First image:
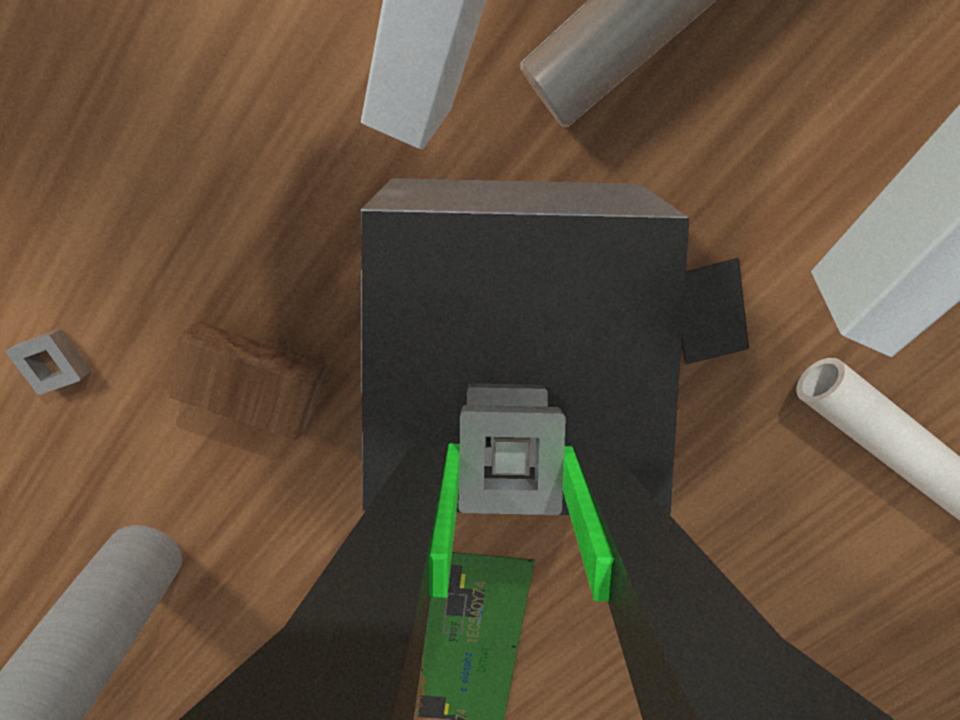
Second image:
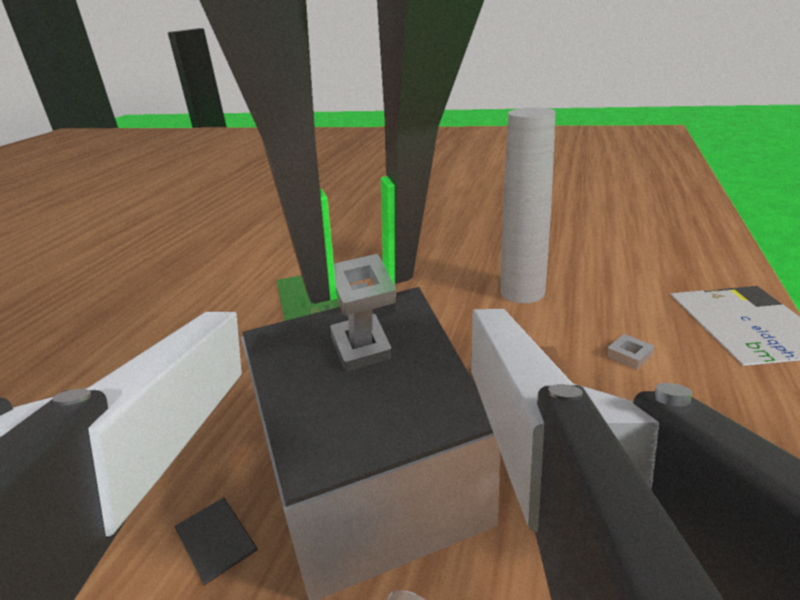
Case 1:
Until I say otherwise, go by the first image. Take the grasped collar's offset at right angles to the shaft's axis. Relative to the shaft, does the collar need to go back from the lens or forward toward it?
Back from the lens, 0.8 mm.
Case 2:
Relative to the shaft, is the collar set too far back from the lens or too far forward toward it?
Too far forward toward the lens, 0.8 mm.
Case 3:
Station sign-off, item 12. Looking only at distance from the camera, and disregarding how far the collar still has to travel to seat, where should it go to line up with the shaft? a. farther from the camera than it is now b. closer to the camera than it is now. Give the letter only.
a
